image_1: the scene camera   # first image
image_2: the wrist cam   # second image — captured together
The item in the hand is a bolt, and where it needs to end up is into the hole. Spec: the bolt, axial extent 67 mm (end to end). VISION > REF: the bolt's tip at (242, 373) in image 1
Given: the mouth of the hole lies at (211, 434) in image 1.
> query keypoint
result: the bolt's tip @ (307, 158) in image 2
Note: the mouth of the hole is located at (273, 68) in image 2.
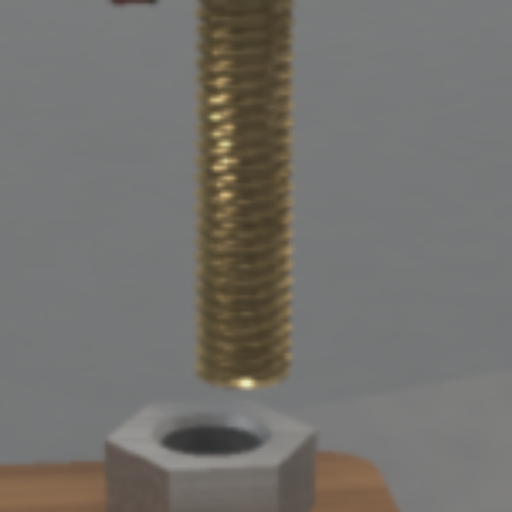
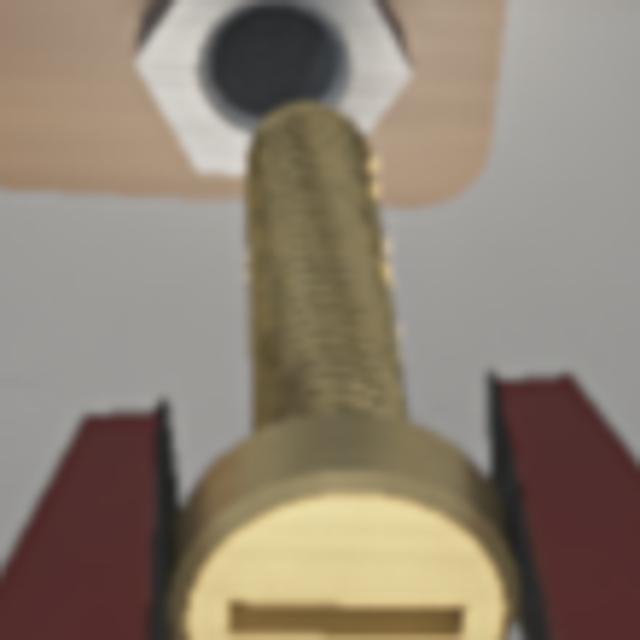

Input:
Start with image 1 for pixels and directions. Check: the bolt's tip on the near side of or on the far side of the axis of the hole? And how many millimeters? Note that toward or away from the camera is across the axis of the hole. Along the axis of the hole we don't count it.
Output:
4.1 mm to the near side
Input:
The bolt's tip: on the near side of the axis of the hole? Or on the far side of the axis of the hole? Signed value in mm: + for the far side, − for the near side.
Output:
-4.1
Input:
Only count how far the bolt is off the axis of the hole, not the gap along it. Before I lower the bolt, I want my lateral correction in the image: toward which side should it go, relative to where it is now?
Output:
The left.
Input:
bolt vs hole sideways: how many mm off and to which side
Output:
3.8 mm, right
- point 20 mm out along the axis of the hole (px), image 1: (211, 279)
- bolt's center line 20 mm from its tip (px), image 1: (243, 214)
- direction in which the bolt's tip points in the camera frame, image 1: [0.01, 0.95, 0.33]
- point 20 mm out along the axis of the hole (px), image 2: (279, 164)
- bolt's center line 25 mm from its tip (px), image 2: (319, 296)
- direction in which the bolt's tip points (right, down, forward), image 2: [-0.01, -0.34, 0.94]
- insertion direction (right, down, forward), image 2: [-0.01, -0.34, 0.94]
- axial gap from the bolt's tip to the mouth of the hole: 9.4 mm
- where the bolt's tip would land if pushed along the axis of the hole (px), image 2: (304, 113)
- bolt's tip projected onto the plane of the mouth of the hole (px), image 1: (242, 446)
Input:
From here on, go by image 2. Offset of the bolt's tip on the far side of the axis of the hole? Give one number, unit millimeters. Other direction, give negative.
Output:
+4.9
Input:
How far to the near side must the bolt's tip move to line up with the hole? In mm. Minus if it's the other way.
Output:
+4.9
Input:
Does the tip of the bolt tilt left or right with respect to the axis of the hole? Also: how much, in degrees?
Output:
0°
